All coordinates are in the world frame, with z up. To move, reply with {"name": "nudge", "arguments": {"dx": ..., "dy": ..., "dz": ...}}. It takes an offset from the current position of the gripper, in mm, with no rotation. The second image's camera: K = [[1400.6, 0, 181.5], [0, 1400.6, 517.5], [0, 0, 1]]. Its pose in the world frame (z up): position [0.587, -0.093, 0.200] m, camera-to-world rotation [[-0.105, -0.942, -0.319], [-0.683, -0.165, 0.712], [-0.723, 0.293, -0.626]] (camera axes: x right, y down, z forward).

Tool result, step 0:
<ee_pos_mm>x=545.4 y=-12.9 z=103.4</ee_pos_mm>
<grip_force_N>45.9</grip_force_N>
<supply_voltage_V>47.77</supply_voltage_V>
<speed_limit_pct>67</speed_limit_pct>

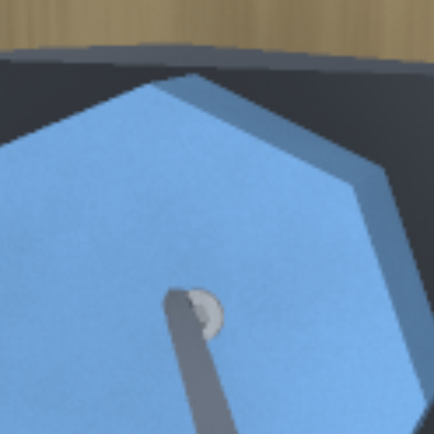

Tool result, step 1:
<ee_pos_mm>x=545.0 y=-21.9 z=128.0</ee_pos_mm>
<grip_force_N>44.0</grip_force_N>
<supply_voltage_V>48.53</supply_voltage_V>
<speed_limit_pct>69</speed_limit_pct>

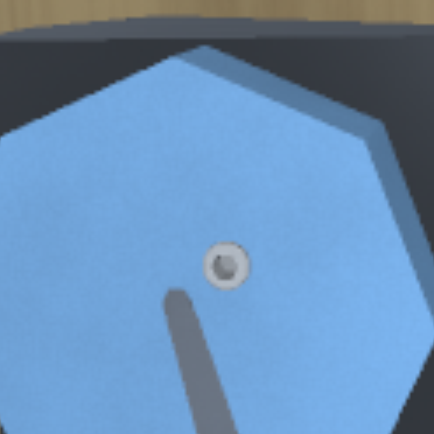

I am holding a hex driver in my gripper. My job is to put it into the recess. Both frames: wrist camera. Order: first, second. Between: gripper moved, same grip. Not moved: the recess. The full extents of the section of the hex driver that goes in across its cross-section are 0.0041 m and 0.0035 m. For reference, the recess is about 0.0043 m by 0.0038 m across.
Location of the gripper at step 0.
x=545.4 y=-12.9 z=103.4

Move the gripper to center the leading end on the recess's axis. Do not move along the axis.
{"name": "nudge", "arguments": {"dx": -0.9, "dy": -0.7, "dz": -0.5}}

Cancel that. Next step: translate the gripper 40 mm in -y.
{"name": "nudge", "arguments": {"dx": 0.0, "dy": -40.0, "dz": 0.0}}
